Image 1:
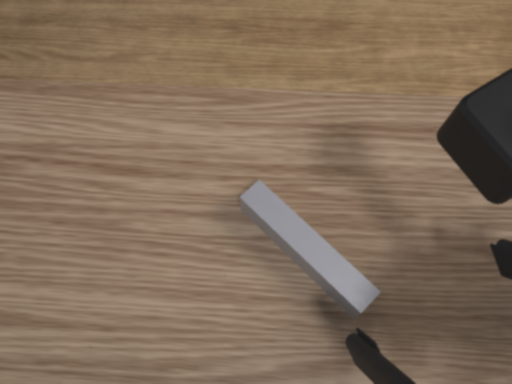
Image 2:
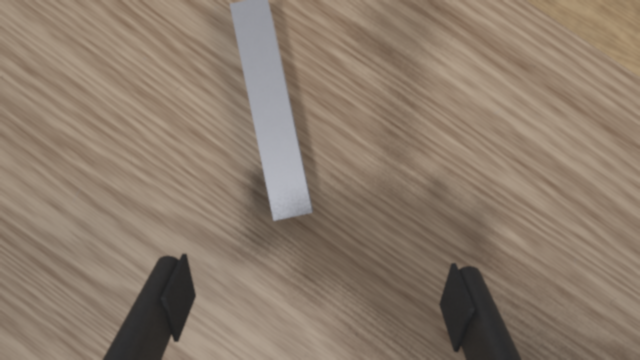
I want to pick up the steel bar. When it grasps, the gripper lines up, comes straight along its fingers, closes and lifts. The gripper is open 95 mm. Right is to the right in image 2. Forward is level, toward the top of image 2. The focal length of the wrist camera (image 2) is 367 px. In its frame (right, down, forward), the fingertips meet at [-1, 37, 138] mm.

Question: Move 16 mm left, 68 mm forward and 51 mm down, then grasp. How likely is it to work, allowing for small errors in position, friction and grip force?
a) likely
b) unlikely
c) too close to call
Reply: c
